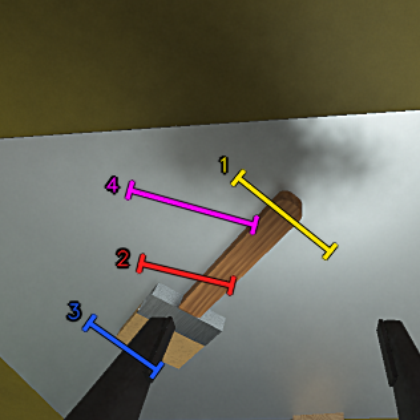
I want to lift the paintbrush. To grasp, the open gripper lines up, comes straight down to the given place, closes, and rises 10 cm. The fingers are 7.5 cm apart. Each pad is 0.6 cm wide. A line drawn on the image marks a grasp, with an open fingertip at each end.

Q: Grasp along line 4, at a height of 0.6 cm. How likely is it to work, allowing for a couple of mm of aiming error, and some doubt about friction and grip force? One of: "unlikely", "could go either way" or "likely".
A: unlikely
